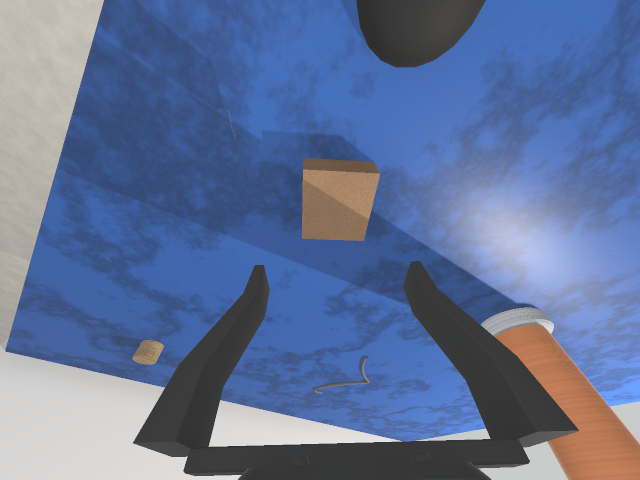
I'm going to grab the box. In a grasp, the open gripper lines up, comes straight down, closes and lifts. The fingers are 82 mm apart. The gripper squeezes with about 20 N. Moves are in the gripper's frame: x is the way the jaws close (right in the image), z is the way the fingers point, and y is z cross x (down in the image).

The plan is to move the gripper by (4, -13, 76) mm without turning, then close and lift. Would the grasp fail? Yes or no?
No
